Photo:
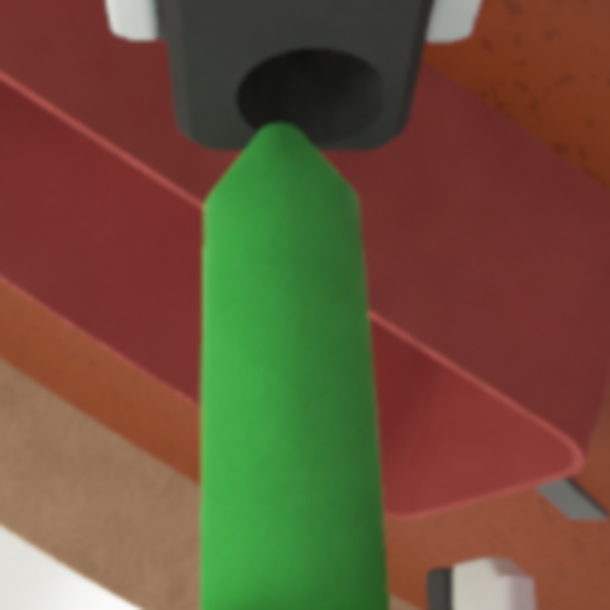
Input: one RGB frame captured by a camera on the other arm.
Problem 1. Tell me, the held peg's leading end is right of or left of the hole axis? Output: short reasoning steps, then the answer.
Leading end at [279, 136], hole at [311, 99]
Gap along the axis ≈ 2.6 mm
Pushed straight in, it lands at [279, 121]
Its miss has a component of 33.3 px left
Scale that way ≈ 7.52 px/mm
Offset = 33.3 / 7.52 = 4.4 mm
So: Left
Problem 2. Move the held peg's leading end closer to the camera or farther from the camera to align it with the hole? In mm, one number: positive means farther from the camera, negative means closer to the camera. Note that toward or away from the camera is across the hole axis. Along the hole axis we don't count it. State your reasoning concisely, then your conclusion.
Leading end at [279, 136], hole at [311, 99]
Gap along the axis ≈ 2.6 mm
Pushed straight in, it lands at [279, 121]
Its miss has a component of 21.2 px farther from the camera
Scale that way ≈ 4.74 px/mm
Offset = 21.2 / 4.74 = 4.5 mm
So: -4.5
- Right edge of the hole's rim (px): [387, 97]
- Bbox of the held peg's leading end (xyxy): [257, 123, 301, 149]
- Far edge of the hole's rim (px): [312, 144]
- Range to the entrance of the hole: 12.0 cm
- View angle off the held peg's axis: 53 deg
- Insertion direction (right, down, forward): [-0.01, -0.84, 0.55]
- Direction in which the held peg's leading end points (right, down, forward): [-0.02, -0.84, 0.55]
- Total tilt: 1 deg
